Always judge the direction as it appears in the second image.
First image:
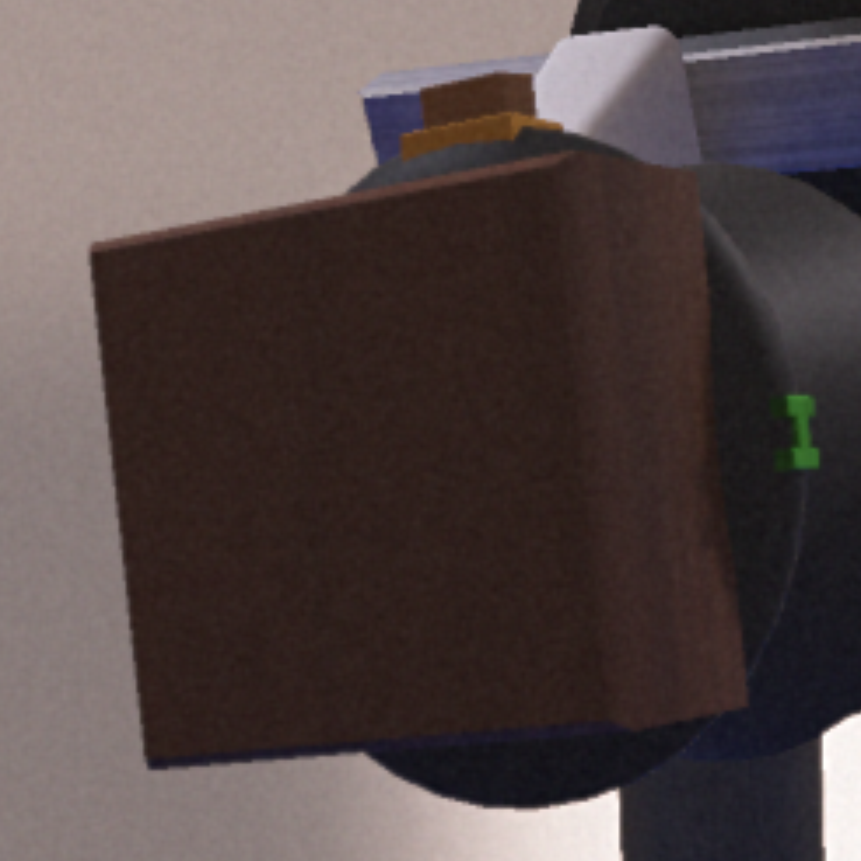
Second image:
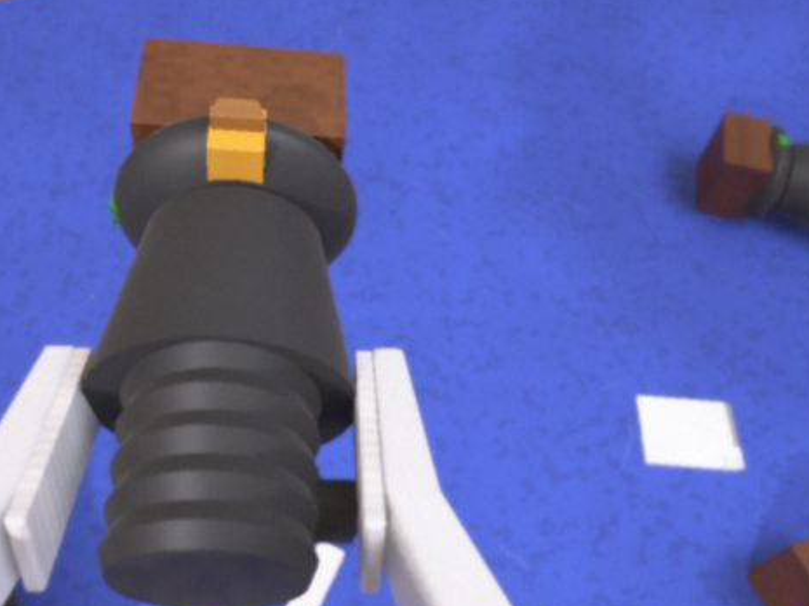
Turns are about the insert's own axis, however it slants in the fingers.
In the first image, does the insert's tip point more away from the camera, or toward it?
Toward
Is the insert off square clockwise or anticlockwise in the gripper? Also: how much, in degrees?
5° clockwise
